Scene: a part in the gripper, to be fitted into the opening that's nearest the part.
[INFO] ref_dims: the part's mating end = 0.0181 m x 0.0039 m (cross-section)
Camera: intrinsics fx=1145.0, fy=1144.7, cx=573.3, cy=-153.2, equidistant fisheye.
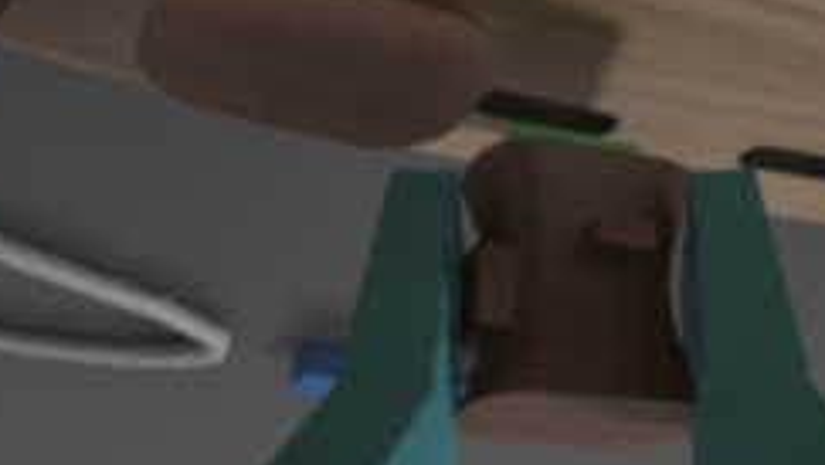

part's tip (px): (574, 140)
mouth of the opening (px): (546, 114)
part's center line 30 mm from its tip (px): (581, 374)
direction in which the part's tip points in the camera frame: [-0.02, -0.71, 0.70]
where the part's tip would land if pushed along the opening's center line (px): (571, 96)
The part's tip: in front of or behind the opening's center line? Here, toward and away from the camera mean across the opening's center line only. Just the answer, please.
in front
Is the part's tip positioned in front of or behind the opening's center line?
in front
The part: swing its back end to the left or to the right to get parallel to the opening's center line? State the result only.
right
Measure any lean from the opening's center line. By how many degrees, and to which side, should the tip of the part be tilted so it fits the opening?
3° to the left
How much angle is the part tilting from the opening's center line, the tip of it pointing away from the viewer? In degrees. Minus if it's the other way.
-2
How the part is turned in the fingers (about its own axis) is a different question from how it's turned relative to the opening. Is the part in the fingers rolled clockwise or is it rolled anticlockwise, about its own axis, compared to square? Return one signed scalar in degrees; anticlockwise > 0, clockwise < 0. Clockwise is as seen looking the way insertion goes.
-22
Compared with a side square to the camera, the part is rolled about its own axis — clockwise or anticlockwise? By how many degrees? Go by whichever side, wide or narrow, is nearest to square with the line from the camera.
clockwise, 23°
